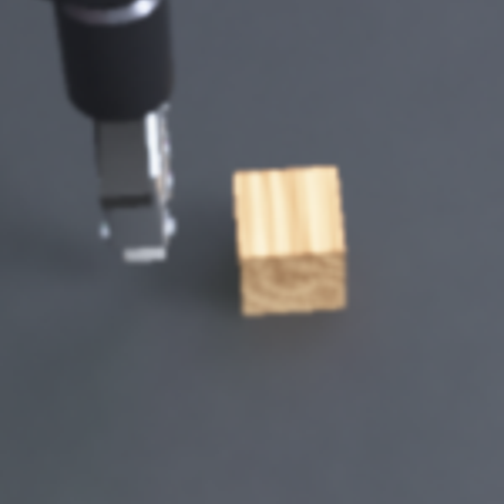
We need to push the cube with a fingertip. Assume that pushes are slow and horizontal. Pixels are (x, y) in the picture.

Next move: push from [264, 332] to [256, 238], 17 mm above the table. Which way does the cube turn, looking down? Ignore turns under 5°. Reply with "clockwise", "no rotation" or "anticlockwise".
clockwise
